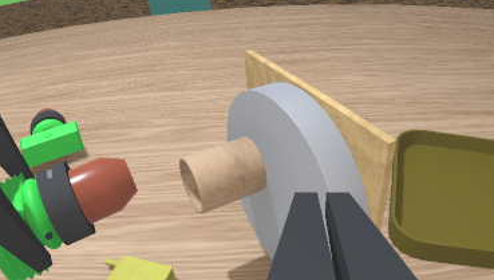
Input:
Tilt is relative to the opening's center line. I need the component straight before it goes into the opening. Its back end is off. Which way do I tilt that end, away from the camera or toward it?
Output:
Toward the camera.
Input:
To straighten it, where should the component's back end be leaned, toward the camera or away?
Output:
It should be leaned toward the camera.
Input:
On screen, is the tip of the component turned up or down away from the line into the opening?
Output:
up
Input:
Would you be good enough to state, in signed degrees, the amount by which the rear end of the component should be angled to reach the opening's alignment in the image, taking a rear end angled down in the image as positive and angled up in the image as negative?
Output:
-4°
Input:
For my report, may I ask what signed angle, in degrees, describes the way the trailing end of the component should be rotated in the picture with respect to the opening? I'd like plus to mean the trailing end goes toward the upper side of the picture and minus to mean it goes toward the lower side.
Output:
+4°
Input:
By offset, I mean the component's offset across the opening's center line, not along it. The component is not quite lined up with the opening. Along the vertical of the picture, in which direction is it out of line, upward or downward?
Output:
Upward
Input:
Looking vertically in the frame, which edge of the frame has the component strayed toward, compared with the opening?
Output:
The top edge
